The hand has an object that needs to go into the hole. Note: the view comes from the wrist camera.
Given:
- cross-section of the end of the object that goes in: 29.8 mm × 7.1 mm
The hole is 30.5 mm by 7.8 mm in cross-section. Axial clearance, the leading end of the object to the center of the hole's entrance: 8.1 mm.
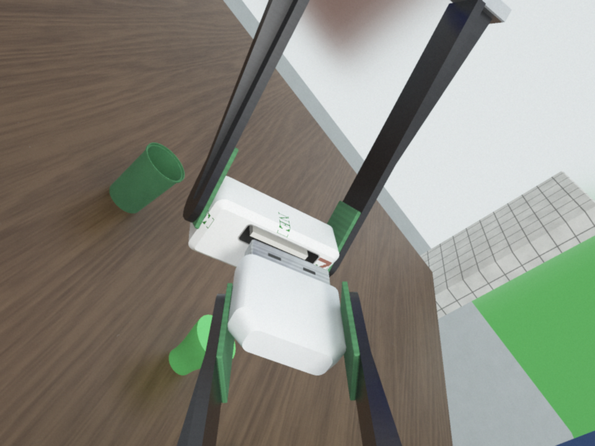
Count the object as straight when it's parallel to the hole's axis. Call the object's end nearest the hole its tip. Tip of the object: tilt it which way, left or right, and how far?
4° to the left
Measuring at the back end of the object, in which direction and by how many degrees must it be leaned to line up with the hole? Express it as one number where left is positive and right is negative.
-4°
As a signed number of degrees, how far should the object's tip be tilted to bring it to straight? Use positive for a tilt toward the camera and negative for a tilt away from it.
+8°
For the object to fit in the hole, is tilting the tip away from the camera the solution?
No
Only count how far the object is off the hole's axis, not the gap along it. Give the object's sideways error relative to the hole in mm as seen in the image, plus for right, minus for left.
+1.9 mm
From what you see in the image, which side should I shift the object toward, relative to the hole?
The left
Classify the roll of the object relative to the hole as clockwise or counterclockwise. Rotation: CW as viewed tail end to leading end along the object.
counterclockwise
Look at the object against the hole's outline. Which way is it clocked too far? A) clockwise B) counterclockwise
B
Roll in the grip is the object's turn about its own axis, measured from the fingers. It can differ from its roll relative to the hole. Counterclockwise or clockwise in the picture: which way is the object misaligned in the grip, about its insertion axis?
clockwise
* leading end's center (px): [287, 262]
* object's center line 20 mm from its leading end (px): [287, 299]
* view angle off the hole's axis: 42°
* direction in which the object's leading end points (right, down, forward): [-0.03, -0.52, 0.85]
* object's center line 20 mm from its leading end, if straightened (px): [293, 305]
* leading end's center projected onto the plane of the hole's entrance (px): [285, 247]
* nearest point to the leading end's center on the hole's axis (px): [281, 262]
